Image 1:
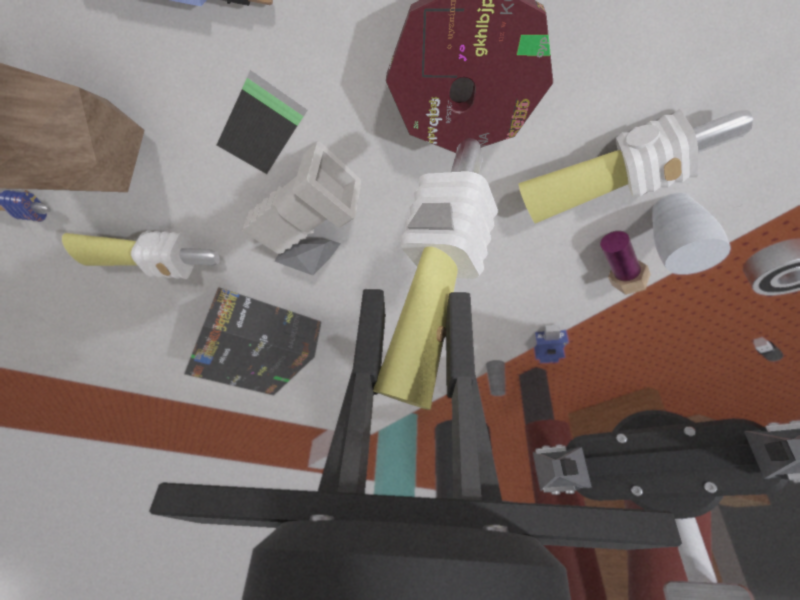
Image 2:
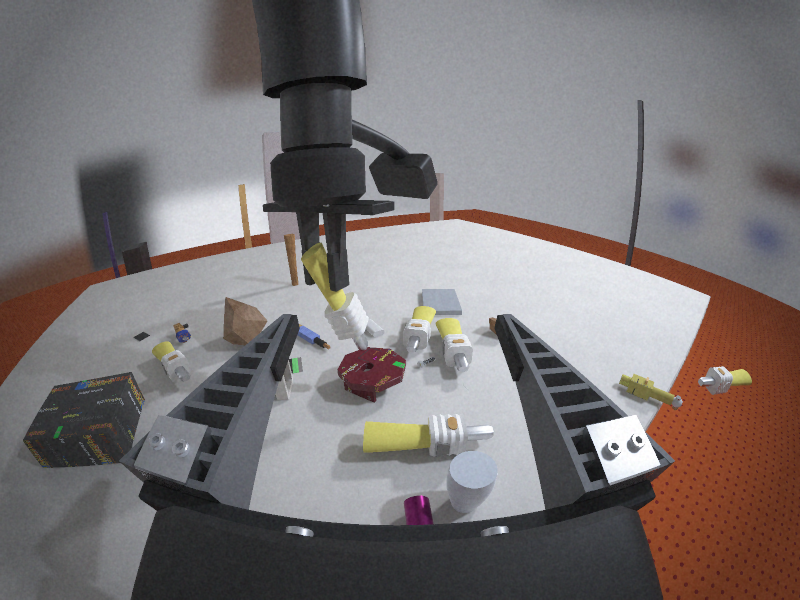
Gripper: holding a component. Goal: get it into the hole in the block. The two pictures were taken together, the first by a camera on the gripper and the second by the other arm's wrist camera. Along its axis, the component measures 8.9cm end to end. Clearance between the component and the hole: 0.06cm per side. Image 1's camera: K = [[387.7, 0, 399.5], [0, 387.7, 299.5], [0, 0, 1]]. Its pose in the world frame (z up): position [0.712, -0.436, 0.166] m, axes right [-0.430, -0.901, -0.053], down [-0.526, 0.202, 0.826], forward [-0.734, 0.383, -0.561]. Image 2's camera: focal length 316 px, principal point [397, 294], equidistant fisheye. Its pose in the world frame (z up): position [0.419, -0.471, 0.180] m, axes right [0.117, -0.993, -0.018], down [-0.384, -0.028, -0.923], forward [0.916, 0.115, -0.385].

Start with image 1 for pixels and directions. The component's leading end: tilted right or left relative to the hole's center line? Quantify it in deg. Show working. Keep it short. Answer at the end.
Leading end at [471, 147]
50 mm back along its center line: [437, 276]
If it were straight, that would be at [481, 256]
The difference has a component of 47.4 px left
At about 3.42 px/mm, that's 47.4 / 3.42 = 13.9 mm
Its rear end leans asin(13.9 / 50) = 16° that way, so its leading end points right
Answer: 16° right
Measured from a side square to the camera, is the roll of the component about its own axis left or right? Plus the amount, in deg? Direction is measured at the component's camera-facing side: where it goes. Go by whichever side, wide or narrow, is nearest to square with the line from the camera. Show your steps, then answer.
Across its leading end, its midline runs from [463, 148] to [480, 146]
Square to the camera, that would run from [463, 145] to [480, 149]
So it's rolled about 26° left
Answer: 26° left
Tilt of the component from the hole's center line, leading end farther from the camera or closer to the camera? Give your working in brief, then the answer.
If it were straight, the component would be seen about 35° from end-on
It's seen about 50° from end-on
Its rear end leans 50 - 35 = 15° farther from the camera, so its leading end points closer to the camera
Answer: Closer
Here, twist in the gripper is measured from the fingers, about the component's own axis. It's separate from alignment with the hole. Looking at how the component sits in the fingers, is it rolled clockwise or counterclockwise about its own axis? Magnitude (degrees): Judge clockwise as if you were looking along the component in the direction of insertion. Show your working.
Across its leading end, its midline runs from [463, 148] to [480, 146]
Square in the fingers, that would run from [463, 145] to [480, 149]
So it's rolled about 24° counterclockwise
Answer: 24° counterclockwise
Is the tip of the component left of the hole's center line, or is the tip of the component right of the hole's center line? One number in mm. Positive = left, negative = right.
-2.2
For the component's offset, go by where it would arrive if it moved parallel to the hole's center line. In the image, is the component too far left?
No
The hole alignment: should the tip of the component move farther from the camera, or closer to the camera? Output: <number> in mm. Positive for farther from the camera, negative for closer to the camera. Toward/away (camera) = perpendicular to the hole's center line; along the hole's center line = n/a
-5.9
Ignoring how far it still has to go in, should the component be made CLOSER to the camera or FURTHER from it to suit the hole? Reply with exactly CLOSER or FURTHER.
CLOSER
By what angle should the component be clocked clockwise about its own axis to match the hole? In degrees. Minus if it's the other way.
22
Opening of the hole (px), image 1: [461, 95]
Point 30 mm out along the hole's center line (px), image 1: [465, 143]
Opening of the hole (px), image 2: [366, 366]
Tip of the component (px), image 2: [364, 347]
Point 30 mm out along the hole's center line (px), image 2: [364, 336]
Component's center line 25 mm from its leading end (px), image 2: [350, 323]
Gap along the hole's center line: 24.0 mm
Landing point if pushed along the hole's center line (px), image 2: [366, 371]
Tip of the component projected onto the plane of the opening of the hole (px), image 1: [468, 109]
